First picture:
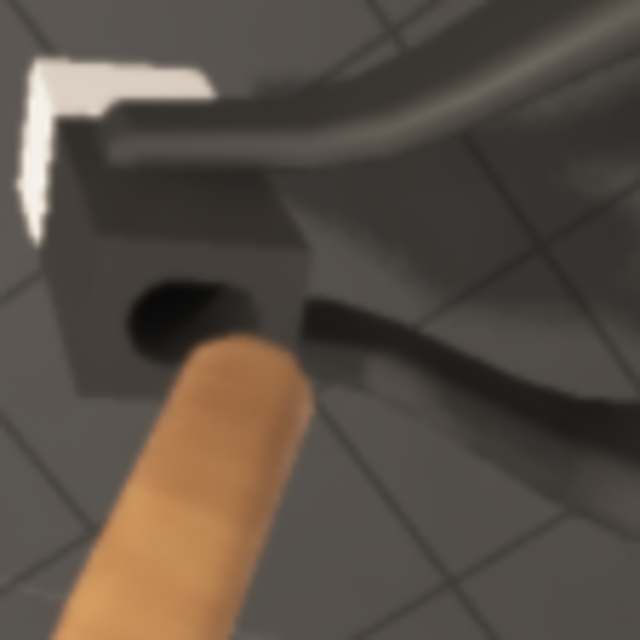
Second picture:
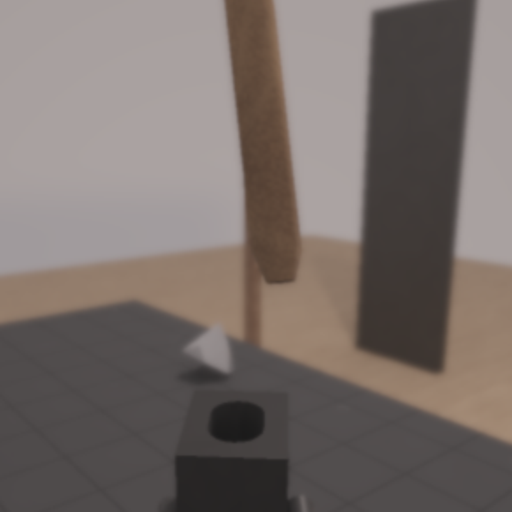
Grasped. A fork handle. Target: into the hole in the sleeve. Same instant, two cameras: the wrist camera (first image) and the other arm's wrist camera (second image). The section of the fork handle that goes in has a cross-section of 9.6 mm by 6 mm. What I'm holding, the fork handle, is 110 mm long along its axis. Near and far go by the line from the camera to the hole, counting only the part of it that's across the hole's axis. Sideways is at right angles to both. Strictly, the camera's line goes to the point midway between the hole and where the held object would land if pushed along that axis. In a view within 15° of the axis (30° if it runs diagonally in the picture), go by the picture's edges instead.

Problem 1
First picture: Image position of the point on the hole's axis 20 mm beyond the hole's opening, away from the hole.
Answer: (238, 427)
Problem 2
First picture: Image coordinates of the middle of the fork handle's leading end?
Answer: (258, 362)
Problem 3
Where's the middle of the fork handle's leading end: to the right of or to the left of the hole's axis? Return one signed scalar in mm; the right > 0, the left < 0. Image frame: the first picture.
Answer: 3.4
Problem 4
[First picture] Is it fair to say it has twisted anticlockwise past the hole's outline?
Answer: No
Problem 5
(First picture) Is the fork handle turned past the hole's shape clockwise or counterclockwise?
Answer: clockwise
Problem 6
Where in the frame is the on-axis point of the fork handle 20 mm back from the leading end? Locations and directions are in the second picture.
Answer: (263, 128)
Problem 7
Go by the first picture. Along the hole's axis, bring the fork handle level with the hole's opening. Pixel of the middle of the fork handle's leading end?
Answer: (209, 261)
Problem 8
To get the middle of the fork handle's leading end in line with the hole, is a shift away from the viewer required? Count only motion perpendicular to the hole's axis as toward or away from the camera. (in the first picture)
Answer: Yes
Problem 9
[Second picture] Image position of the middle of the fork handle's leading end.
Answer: (280, 282)
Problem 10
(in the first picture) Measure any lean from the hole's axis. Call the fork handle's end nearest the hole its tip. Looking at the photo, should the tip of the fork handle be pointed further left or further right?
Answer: It should be pointed further left.
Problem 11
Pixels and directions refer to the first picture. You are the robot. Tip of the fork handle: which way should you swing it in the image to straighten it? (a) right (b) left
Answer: b
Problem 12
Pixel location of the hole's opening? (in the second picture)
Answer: (236, 420)
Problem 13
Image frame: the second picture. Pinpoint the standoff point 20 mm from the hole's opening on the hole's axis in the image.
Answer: (236, 286)
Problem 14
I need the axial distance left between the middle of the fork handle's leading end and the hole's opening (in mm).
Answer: 20.8
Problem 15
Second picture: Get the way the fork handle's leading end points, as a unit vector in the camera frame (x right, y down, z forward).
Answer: [0.11, 0.99, -0.03]
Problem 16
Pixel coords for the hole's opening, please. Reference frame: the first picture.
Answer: (193, 324)
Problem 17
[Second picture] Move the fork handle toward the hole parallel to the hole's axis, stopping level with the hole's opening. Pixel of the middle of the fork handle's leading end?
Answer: (277, 424)
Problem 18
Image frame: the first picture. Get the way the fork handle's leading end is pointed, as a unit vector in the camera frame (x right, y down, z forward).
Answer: [0.36, -0.44, 0.82]
